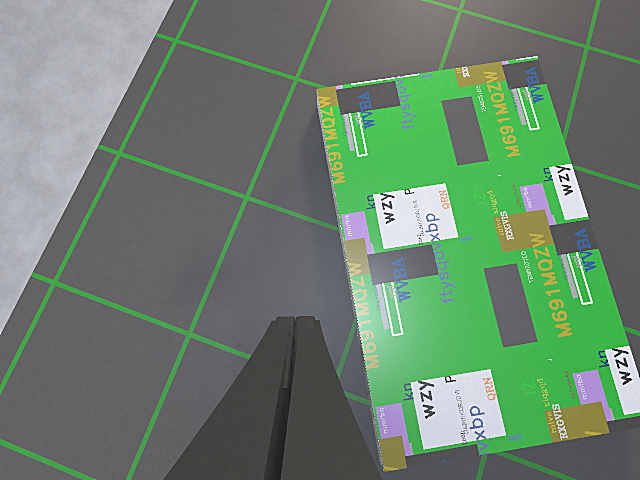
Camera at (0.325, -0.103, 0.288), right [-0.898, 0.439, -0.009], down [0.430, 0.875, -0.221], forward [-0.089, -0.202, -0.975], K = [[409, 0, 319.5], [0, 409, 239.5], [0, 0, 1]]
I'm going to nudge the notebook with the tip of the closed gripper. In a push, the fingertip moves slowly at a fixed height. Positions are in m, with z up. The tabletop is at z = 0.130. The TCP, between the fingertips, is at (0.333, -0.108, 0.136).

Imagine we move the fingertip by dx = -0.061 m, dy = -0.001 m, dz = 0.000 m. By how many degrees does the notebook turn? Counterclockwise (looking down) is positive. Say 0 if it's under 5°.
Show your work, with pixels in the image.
The push goes from (296, 331) to (442, 255).
In the image, it goes mostly right.
The center of mass is at (463, 244).
The push's line passes through the center of mass.
Pushing right, through the center of mass, slides it with almost no turn.
Answer: 0
